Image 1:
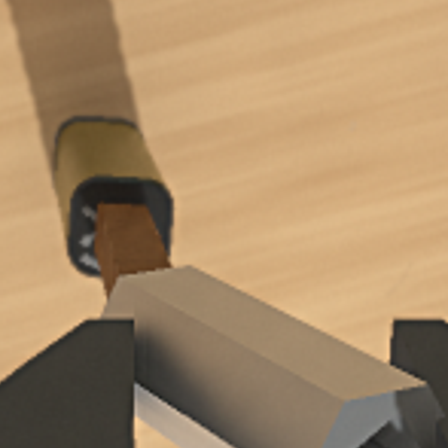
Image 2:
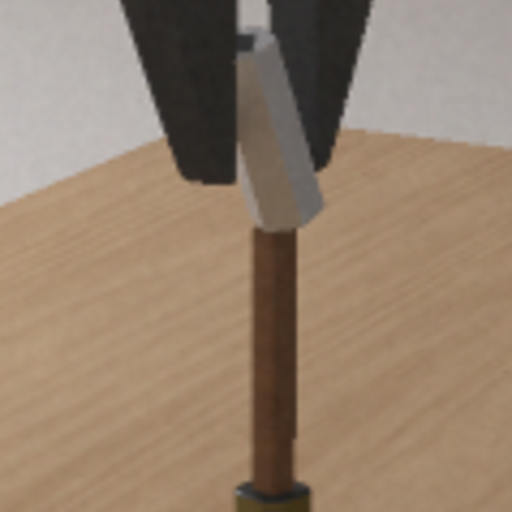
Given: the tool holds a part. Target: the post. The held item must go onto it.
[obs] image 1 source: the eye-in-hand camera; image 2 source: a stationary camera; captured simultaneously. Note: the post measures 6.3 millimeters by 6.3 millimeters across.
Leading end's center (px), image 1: [154, 335]
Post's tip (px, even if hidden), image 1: [161, 350]
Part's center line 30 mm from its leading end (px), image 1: [329, 439]
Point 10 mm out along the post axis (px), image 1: [172, 382]
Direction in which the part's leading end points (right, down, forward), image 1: [-0.44, -0.30, 0.85]
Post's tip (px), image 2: [275, 227]
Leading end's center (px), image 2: [288, 213]
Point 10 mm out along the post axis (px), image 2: [275, 177]
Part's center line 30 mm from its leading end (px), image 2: [248, 79]
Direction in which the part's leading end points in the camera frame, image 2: [0.15, 0.81, 0.56]
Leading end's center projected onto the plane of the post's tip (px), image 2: [288, 229]
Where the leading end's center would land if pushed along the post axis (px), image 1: [151, 326]

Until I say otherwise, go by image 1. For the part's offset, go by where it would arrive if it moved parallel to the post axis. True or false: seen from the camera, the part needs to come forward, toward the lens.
False

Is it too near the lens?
Yes

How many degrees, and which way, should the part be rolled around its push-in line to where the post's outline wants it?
36° clockwise.

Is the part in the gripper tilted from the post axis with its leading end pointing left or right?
Left

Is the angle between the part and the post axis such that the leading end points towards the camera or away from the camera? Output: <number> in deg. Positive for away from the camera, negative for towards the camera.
-8

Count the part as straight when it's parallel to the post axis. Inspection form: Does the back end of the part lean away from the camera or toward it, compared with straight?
The back end leans 8° away from the camera.

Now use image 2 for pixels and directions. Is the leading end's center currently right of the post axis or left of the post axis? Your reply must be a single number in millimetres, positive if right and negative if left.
+2.5
